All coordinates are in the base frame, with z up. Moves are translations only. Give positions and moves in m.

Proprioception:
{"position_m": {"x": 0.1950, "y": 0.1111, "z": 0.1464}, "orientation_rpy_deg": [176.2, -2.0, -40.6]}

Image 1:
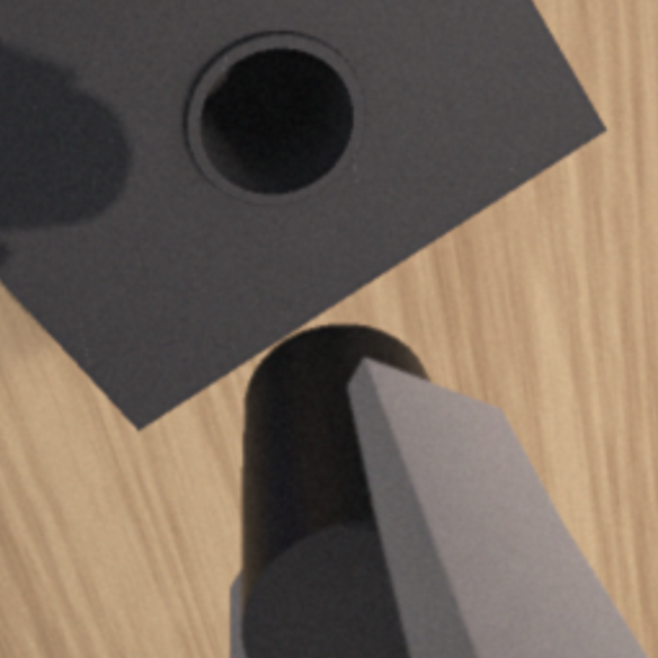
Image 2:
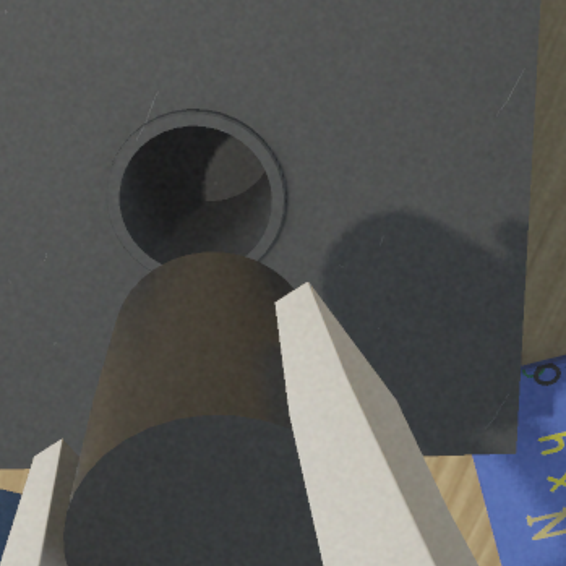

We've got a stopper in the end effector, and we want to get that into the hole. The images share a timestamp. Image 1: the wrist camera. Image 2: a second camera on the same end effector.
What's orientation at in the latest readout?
[176.2, -2.0, -40.6]

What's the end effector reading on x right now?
0.1950
